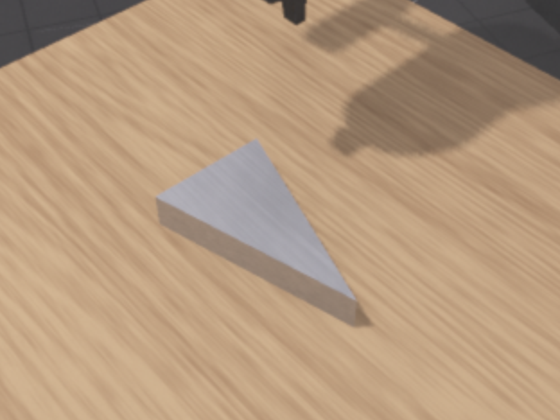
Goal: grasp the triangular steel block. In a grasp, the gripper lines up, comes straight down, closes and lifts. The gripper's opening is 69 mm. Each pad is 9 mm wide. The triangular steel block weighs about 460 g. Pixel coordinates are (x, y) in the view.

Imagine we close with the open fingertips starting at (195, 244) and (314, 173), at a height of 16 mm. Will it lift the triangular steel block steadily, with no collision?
Yes
